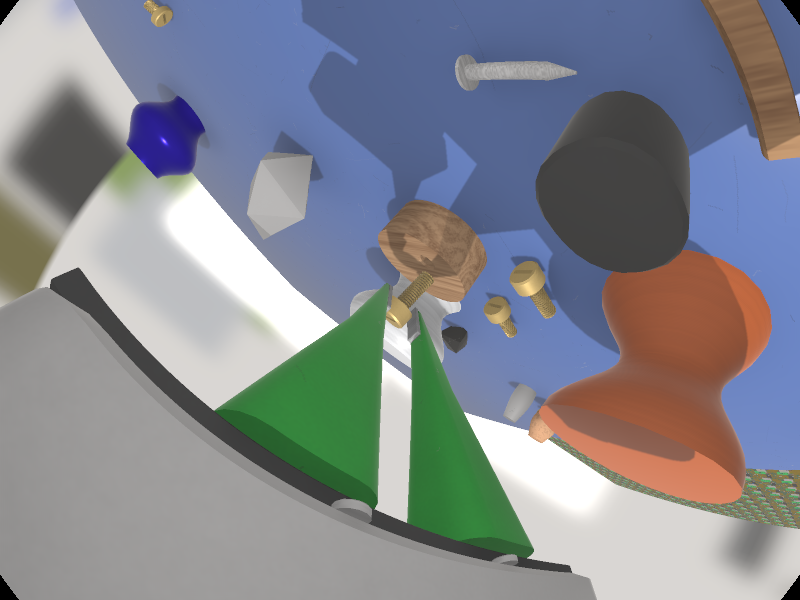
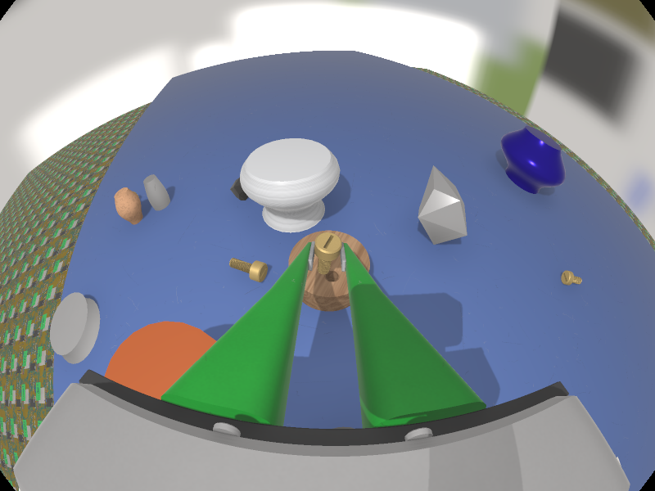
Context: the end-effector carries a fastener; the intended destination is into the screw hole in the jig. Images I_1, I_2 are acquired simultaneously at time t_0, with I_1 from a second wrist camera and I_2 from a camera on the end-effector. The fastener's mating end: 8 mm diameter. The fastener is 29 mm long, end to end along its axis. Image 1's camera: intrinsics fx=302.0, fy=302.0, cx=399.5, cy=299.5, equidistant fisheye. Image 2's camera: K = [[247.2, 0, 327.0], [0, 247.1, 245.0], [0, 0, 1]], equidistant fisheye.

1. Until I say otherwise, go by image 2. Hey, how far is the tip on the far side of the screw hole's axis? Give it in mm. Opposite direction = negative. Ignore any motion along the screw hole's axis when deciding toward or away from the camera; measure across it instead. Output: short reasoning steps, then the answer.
Image 2: tip at (323, 269), screw hole at (332, 275)
Image 1: tip at (428, 276), screw hole at (426, 262)
Let g be the gap along the axis, d the offset away from image 2's camera, and s the offset to the right in image 2
s ≈ -5.9 mm
In image 2 it looks 3.3 mm out along the axis: 0.53 g + 0.85 d + 0.03 s = 3.3
In image 1 it looks 5.0 mm out along the axis: 0.92 g + 0.37 d - 0.09 s = 5.0
Solving: g = 4.3 mm, d = 1.4 mm
Answer: 1.4
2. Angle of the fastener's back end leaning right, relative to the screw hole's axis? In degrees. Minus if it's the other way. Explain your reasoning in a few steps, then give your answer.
Tip at (323, 269)
20 mm back along its center line: (326, 251)
If it were straight, that would be at (323, 250)
The difference has a component of 3.5 px right
At about 1.71 px/mm, that's 3.5 / 1.71 = 2.0 mm
Its back end leans asin(2.0 / 20) = 6° that way, so its tip points left
Answer: 6
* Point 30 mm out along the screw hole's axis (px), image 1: (388, 309)
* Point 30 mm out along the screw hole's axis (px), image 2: (333, 246)
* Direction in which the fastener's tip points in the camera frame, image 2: [-0.12, 0.61, 0.78]
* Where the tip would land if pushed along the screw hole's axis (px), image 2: (323, 273)
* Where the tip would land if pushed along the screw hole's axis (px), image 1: (433, 270)
